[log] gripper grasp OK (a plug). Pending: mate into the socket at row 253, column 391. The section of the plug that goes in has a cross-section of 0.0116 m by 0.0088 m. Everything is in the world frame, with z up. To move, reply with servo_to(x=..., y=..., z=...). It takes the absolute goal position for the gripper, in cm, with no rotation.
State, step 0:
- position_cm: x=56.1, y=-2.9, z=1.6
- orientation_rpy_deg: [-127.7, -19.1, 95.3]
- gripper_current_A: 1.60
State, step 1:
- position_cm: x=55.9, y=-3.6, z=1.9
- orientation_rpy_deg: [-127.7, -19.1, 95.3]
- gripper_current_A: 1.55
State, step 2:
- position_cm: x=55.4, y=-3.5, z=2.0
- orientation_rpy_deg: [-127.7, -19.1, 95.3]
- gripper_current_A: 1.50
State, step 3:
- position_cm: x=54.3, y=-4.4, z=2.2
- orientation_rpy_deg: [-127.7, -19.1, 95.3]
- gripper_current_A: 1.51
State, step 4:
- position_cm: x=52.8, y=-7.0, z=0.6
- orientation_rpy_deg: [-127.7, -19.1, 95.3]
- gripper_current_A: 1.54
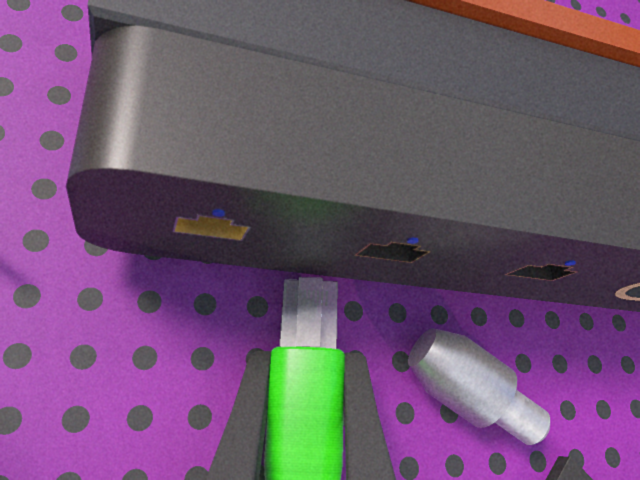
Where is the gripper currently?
x=52.8, y=-7.0, z=0.6
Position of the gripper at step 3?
x=54.3, y=-4.4, z=2.2
